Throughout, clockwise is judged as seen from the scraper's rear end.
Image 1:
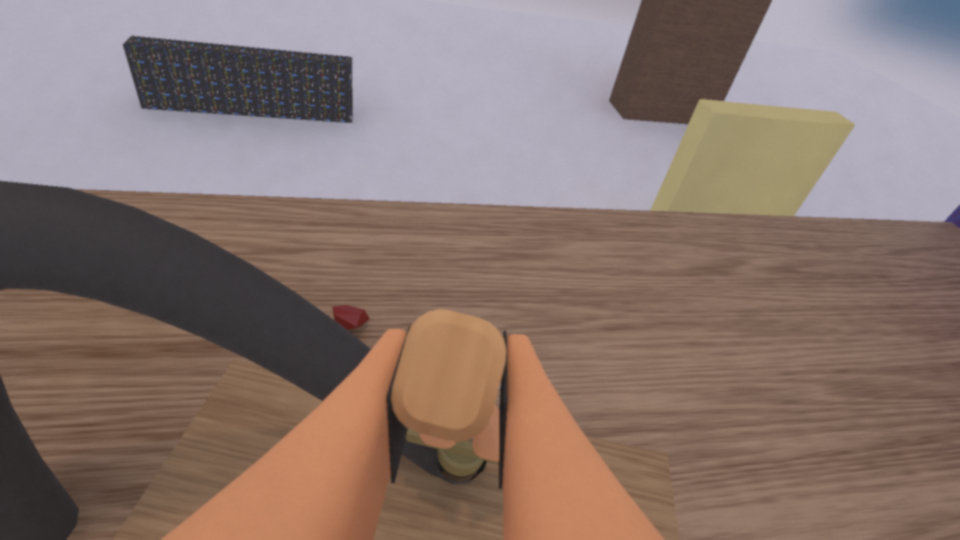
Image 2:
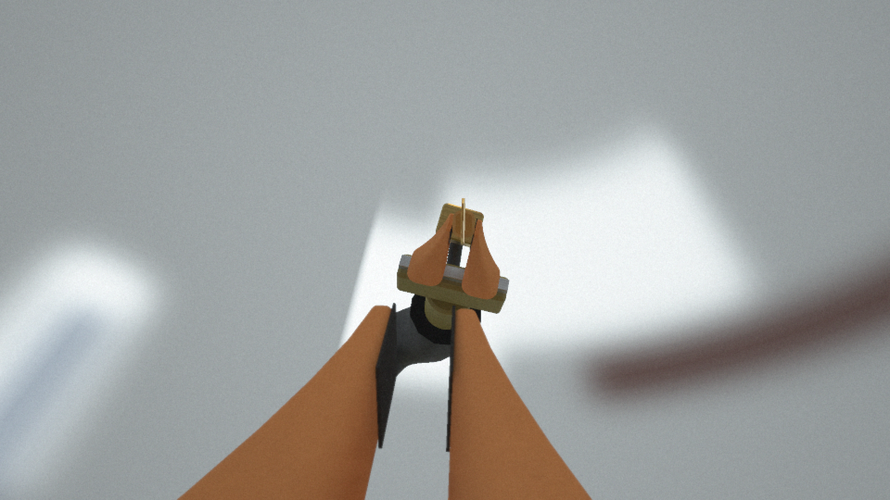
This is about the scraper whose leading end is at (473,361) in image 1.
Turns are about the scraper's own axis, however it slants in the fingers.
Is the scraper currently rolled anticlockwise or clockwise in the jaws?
clockwise

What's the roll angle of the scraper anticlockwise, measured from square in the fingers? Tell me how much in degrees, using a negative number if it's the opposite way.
-11.8

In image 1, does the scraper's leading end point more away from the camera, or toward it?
away
